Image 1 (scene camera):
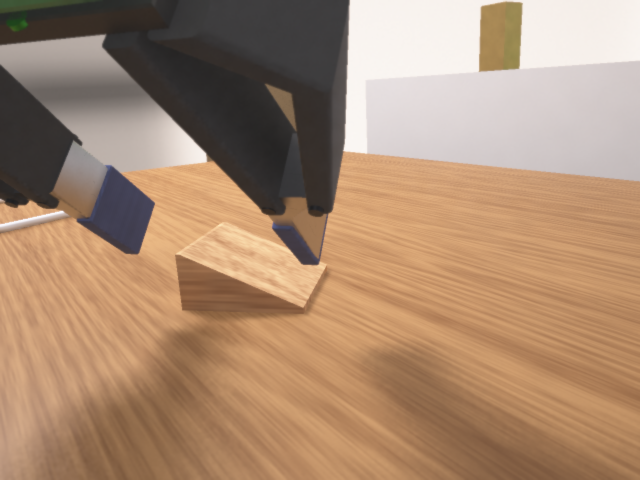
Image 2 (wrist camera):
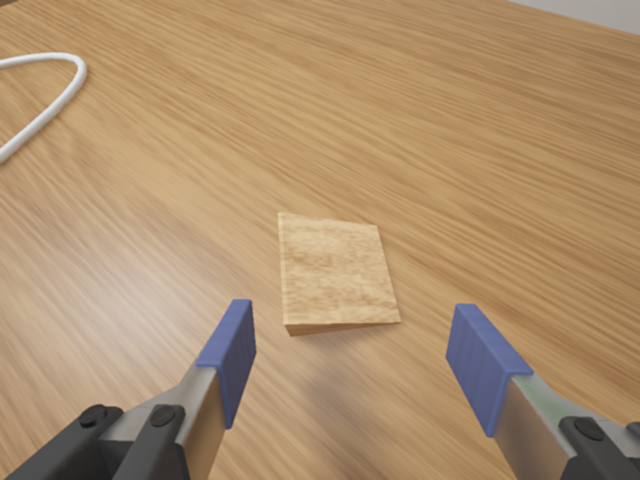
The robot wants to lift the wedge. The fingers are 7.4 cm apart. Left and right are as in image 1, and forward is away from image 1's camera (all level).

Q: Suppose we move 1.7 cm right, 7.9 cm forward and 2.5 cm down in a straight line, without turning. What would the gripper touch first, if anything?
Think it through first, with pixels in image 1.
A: Path of the gripper's tip: (222, 231) to (281, 236)
Height above the table: 4.0 cm to 1.5 cm
Nothing is in the way.
Answer: Nothing
